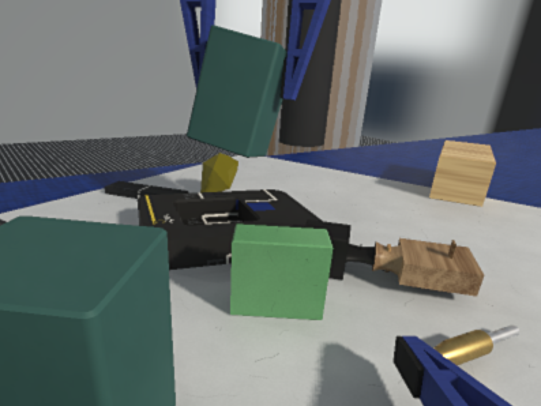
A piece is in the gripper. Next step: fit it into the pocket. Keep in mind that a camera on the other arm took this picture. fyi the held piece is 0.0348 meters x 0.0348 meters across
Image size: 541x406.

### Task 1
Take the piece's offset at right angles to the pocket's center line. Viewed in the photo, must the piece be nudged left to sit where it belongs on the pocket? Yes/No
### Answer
Yes

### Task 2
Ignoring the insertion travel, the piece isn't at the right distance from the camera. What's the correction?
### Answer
Bring it closer to the camera.

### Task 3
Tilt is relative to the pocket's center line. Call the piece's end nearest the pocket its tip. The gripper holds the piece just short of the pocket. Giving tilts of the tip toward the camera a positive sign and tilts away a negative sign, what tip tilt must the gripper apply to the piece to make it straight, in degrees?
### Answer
-4°

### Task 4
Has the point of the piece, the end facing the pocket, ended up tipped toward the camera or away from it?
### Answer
Toward the camera

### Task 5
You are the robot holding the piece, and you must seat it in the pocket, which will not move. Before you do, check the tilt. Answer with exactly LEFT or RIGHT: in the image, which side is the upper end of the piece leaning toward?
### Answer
RIGHT

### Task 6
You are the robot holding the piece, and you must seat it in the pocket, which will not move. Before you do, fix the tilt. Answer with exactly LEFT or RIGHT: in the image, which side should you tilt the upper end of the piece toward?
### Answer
LEFT
